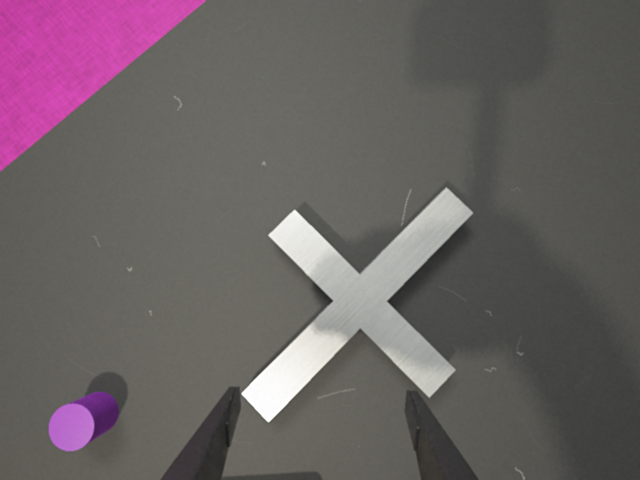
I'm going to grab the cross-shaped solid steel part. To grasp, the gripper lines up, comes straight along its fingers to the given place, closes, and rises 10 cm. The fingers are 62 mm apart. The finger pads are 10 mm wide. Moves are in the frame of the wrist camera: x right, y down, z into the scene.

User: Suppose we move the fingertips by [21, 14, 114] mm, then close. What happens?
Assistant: A finger hits the cross-shaped solid steel part on the way in.

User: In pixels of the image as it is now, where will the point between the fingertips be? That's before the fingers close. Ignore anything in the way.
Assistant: [354, 355]

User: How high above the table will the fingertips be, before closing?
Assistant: -12 mm

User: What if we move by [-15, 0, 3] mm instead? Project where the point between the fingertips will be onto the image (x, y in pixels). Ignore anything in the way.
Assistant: [282, 395]

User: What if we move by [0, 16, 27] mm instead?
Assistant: [322, 413]

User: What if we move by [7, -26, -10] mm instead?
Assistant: [342, 334]

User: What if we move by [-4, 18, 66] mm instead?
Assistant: [315, 385]

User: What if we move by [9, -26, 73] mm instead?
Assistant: [337, 302]

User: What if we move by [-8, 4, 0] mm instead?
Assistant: [300, 409]

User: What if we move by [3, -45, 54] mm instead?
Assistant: [328, 270]

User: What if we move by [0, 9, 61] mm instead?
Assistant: [322, 372]
